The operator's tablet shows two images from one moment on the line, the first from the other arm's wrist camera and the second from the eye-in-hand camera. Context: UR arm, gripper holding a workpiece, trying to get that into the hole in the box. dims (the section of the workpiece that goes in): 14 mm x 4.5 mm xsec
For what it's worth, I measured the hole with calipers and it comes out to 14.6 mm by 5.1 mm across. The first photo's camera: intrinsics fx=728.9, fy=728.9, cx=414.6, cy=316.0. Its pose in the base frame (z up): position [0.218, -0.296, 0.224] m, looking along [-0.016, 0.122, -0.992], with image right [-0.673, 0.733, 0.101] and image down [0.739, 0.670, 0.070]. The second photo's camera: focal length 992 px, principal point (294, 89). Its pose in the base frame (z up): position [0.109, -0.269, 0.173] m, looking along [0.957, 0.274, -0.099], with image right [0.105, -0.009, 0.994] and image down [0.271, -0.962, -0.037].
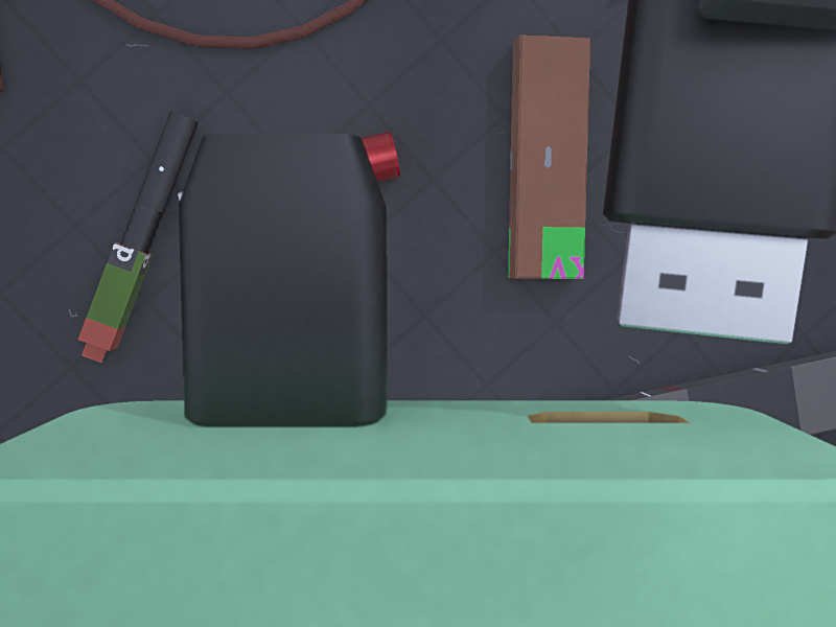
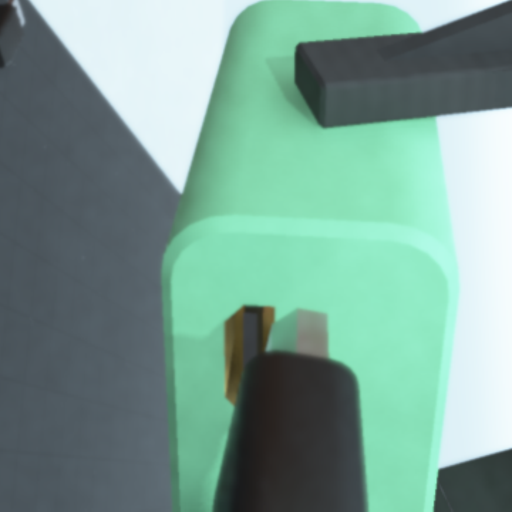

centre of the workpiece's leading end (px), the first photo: (698, 331)
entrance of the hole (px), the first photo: (604, 417)
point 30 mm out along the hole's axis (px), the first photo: (611, 94)
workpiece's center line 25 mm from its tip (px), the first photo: (739, 37)
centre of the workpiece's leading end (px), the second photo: (286, 371)
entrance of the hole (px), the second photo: (249, 361)
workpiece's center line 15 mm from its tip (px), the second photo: (282, 496)
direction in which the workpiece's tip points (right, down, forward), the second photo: [0.01, -0.37, 0.93]
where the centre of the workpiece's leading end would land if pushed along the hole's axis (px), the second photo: (292, 309)
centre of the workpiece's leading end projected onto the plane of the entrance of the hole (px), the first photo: (695, 427)
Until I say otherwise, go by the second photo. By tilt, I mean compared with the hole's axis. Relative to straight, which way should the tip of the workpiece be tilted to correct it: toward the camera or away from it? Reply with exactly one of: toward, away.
toward
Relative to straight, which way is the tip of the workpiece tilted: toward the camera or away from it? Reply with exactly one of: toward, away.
away
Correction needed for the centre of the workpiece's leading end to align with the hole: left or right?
left
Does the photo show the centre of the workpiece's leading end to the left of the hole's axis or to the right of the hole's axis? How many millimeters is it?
right, 3.6 mm
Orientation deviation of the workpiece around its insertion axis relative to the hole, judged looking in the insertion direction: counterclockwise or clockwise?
clockwise
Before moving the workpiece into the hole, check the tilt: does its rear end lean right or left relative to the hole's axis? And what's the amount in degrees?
right, 2 degrees
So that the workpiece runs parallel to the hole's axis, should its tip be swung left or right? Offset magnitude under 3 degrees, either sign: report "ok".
ok
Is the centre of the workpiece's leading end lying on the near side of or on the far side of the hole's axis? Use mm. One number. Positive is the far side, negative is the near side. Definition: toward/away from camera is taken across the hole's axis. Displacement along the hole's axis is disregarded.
-7.3
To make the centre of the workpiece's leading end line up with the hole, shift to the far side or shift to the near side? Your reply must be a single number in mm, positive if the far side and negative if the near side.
7.3
